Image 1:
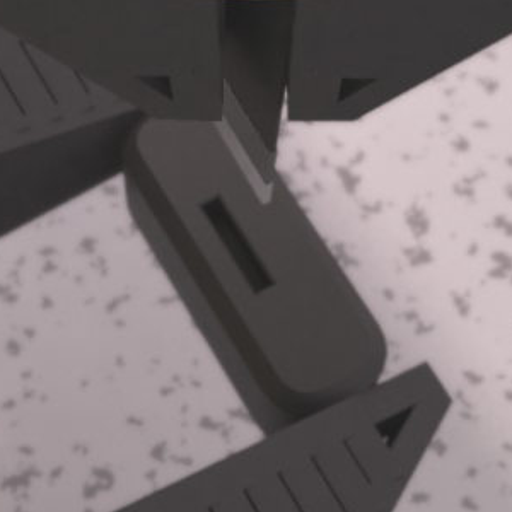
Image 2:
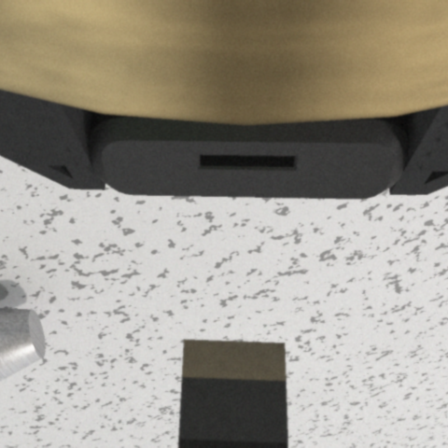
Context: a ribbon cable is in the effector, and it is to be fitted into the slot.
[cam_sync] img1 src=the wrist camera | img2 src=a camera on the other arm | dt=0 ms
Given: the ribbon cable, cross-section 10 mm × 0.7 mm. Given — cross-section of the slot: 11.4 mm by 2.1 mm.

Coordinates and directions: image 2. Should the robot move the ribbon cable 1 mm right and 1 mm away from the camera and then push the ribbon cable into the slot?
Not yet. Turn the ribbon cable 2.3 degrees counterclockwise, as seen from its back end. Then make that move, and slide it straight in.
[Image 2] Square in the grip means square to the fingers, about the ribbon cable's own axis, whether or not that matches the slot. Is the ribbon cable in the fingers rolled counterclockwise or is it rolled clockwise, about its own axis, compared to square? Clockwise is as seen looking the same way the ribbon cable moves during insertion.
Counterclockwise
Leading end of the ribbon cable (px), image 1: [238, 157]
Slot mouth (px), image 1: [236, 243]
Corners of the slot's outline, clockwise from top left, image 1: [200, 204], [217, 195], [273, 283], [256, 292]
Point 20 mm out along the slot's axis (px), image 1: [243, 164]
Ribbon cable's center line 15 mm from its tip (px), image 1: [246, 71]
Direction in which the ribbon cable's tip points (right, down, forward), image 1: [0.03, 0.43, 0.90]
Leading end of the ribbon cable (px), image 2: [234, 342]
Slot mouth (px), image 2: [246, 162]
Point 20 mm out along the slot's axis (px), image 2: [244, 307]
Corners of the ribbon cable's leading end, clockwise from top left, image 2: [183, 339], [285, 342], [284, 345], [183, 342]
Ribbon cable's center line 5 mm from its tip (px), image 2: [233, 390]
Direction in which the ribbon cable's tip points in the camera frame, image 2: [0.04, -0.82, 0.58]
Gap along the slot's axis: 25 mm
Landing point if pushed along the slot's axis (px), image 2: [239, 155]
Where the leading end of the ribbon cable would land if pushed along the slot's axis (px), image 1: [230, 256]
